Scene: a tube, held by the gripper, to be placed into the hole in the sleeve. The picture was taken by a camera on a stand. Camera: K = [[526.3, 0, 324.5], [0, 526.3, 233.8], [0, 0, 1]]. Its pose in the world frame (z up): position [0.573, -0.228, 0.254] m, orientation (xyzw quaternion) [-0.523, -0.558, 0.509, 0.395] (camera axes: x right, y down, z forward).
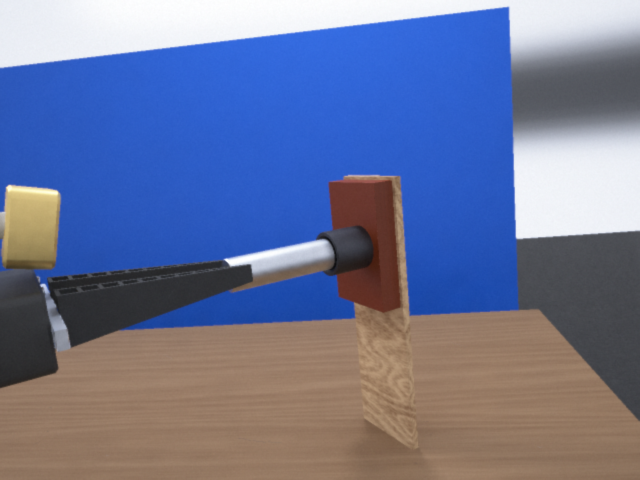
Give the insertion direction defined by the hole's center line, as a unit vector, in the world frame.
[-0.65, 0.76, 0.00]
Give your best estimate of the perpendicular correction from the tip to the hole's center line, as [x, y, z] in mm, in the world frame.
[0.0, 0.0, -0.1]
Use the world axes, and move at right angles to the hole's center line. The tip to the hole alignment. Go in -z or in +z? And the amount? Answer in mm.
0.1 mm -z
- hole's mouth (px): [326, 254]
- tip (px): [326, 254]
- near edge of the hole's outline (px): [334, 252]
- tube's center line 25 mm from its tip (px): [297, 260]
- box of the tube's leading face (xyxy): [317, 238, 334, 269]
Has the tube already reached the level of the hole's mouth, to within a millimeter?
yes
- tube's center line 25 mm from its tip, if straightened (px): [297, 260]
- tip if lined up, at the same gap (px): [326, 254]
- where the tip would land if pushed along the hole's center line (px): [326, 254]
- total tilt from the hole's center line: 0°
